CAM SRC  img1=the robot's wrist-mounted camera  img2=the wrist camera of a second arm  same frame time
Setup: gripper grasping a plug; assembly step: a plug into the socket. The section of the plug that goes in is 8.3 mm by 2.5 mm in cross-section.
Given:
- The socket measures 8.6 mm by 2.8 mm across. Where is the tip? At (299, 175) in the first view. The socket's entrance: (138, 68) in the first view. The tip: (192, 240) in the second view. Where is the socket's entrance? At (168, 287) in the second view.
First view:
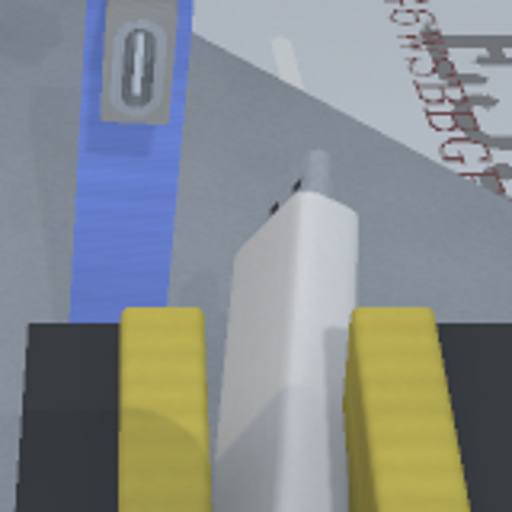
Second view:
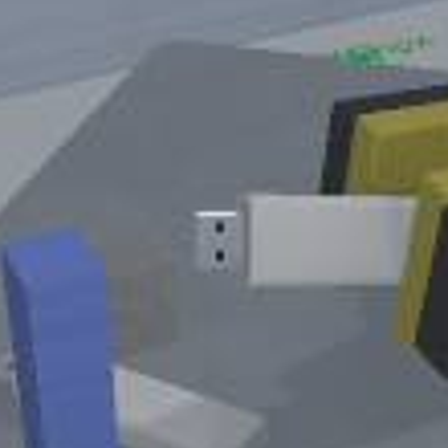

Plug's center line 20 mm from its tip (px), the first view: (287, 357)
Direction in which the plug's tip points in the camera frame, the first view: [0.11, -0.68, 0.72]
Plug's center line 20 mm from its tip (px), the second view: (327, 240)
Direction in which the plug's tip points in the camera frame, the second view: [-0.92, 0.01, -0.39]
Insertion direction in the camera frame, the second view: [-0.90, 0.23, -0.36]
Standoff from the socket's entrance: 0.95 cm
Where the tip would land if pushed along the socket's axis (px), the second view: (125, 256)
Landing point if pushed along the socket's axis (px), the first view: (293, 115)
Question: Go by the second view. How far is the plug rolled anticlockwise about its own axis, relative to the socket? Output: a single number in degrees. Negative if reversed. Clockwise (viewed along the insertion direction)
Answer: -27
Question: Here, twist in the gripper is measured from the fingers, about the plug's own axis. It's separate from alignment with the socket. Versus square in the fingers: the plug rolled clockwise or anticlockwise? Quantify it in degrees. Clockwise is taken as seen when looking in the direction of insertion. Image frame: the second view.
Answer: 29° clockwise
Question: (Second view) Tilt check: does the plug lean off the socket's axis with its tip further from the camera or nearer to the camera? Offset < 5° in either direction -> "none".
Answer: none
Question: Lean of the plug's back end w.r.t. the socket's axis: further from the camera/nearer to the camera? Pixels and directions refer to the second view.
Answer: Further
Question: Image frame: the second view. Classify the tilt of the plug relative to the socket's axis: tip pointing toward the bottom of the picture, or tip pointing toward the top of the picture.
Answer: Up
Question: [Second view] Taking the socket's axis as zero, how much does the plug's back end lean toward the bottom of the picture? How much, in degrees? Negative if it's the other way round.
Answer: +13
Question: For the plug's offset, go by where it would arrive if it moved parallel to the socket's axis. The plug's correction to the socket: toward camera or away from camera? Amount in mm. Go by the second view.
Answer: Toward camera, 14.5 mm.
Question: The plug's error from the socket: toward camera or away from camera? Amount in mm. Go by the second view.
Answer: Away from camera, 14.5 mm.
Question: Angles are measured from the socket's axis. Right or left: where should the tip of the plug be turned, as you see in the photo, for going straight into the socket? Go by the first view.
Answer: left
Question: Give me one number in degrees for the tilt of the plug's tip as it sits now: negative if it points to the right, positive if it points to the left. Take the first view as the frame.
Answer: -7°
